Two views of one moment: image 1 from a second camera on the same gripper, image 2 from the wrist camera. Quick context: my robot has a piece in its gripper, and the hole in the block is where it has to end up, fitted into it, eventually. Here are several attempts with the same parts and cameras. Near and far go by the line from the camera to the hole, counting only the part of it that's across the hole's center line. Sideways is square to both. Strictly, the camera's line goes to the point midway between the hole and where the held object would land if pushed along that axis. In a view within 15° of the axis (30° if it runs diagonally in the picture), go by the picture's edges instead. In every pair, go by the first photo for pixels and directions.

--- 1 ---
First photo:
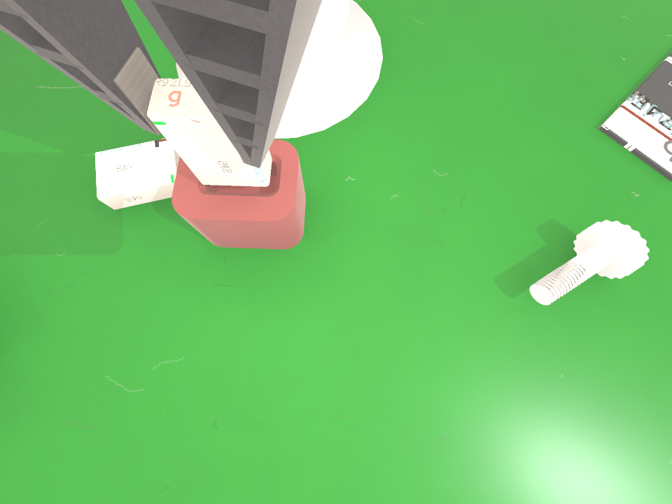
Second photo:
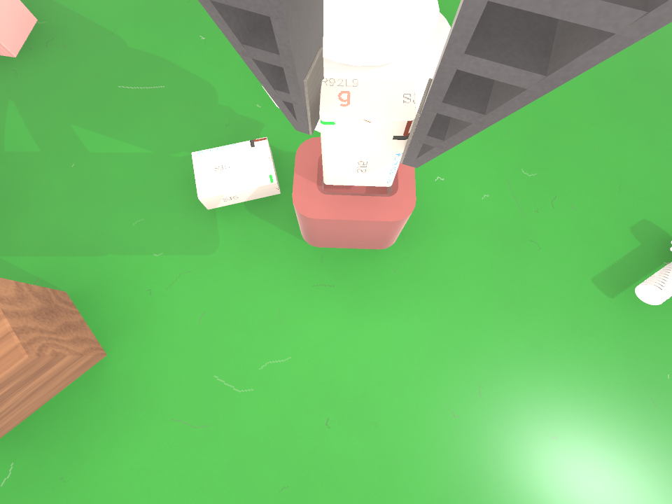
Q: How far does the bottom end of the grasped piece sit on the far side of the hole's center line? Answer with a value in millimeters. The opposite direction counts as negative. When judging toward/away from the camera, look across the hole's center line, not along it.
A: -0.5

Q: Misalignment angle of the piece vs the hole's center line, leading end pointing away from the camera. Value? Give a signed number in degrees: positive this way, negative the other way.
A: 0

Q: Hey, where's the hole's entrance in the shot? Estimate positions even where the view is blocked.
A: [240, 173]

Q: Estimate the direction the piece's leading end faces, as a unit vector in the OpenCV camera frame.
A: [-0.01, 0.29, 0.96]

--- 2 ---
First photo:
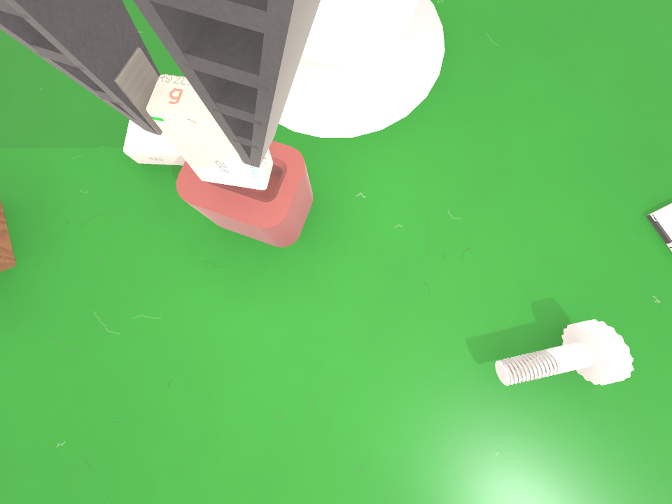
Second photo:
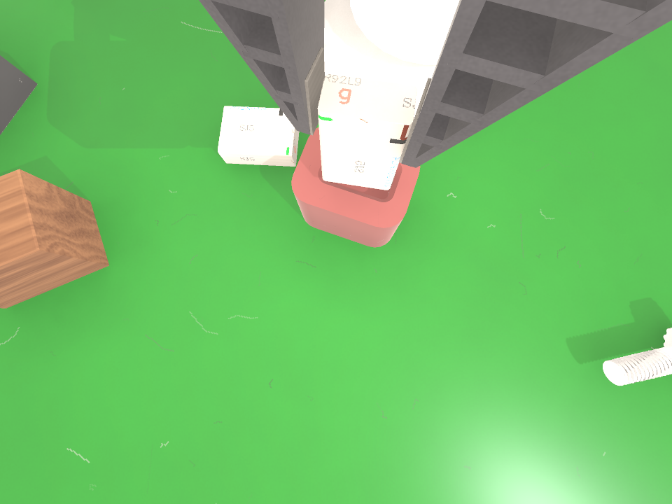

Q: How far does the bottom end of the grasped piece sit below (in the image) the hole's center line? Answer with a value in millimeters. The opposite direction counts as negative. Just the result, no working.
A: 2.4

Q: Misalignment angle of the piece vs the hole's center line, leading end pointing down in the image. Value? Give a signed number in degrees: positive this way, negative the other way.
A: 5

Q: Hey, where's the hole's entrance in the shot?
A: [245, 171]

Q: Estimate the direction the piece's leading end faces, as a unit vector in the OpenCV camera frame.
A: [-0.01, 0.29, 0.96]

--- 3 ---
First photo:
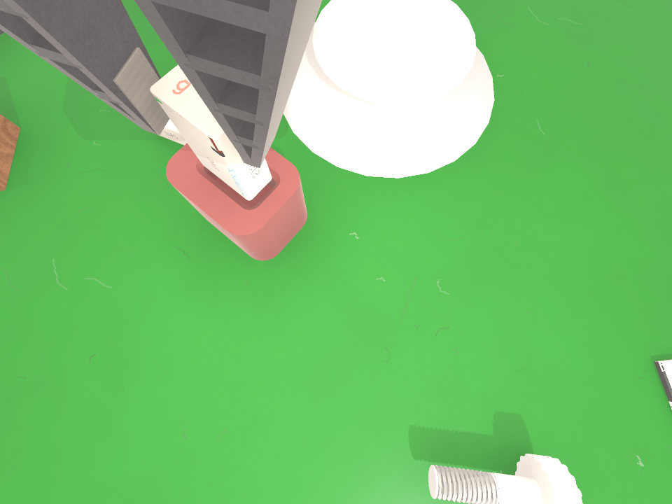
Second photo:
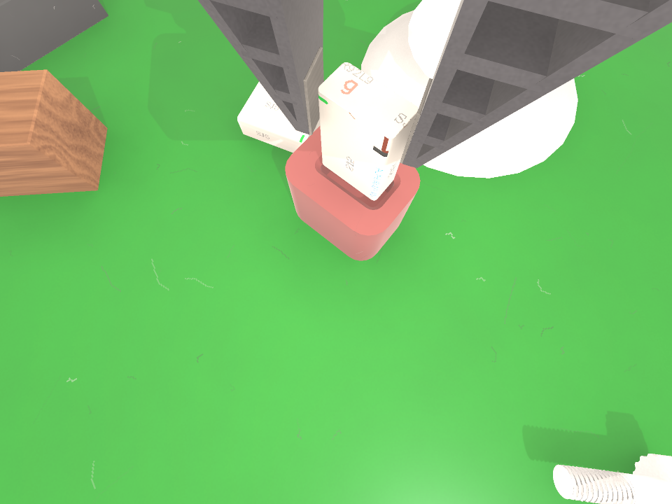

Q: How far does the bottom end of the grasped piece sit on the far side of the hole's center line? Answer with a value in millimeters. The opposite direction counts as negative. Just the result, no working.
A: 0.0

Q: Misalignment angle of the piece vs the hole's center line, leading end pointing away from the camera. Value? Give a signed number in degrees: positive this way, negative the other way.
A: 0

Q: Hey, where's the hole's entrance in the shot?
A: [237, 172]

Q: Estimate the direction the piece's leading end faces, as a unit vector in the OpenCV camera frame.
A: [-0.01, 0.29, 0.96]

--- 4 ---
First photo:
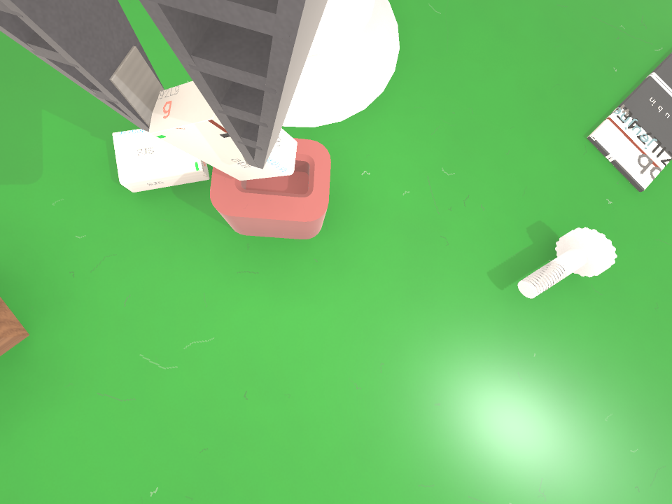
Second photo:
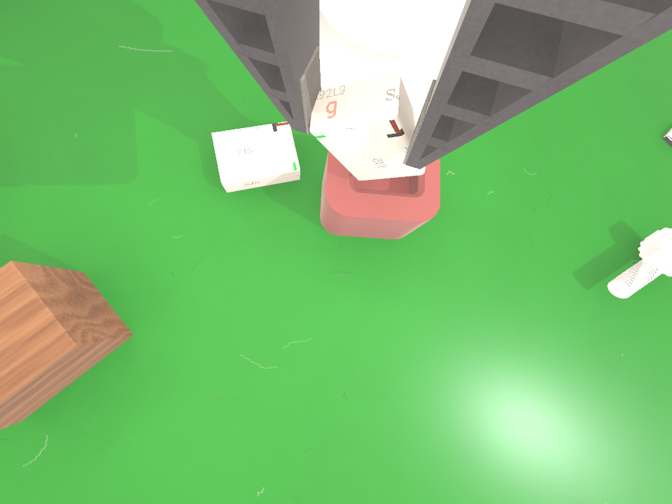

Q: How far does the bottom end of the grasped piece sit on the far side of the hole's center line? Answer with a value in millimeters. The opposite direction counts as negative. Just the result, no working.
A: -0.2

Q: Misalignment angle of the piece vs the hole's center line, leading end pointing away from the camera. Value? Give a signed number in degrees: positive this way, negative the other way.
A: -9

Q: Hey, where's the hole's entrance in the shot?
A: [275, 173]

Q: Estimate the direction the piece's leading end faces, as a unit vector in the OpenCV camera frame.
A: [0.43, 0.17, 0.88]

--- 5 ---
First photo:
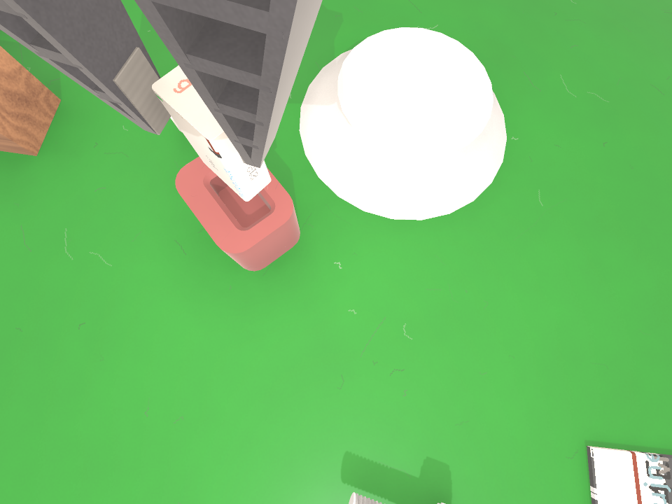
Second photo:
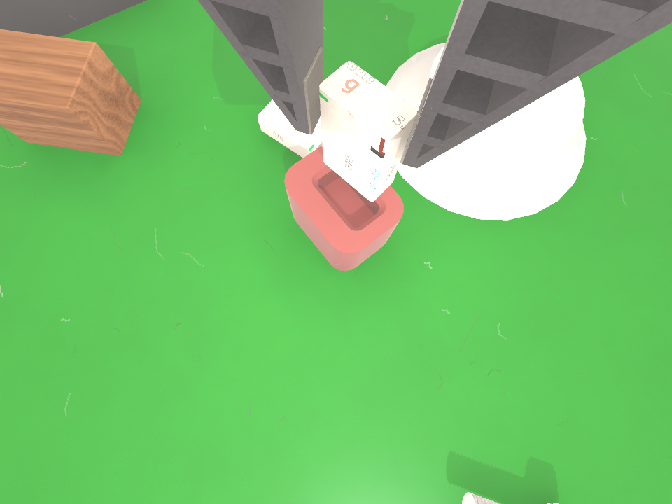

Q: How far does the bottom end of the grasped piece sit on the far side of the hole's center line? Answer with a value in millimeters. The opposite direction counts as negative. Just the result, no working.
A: 1.1

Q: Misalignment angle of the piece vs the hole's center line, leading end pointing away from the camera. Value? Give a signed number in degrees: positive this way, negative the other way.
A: -2

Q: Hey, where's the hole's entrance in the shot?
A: [238, 193]

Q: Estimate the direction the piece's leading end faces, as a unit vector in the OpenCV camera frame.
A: [-0.01, 0.29, 0.96]

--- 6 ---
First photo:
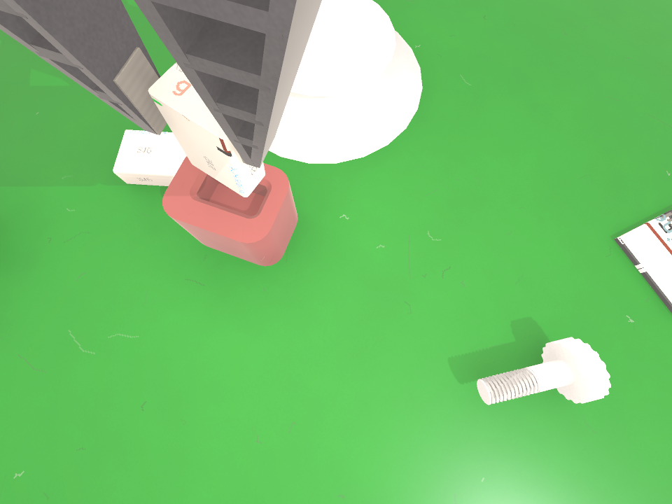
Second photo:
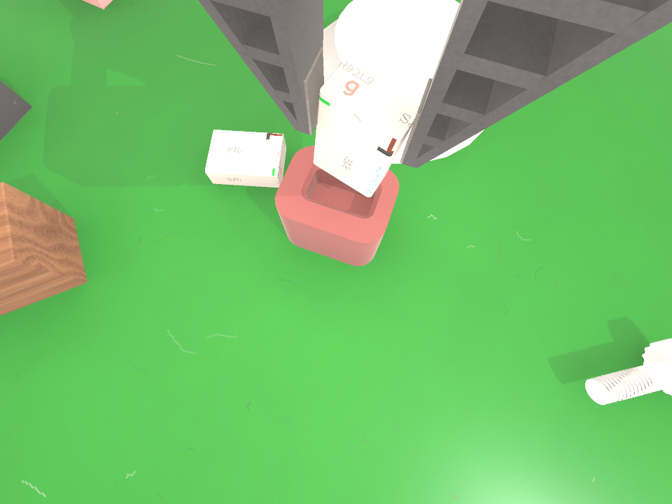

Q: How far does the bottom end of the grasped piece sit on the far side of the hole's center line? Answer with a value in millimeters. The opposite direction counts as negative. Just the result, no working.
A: 0.7

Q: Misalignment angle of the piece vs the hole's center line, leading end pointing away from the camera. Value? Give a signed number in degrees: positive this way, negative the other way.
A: 5

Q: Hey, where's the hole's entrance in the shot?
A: [230, 189]

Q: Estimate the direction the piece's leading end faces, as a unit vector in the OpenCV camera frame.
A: [-0.12, 0.26, 0.96]
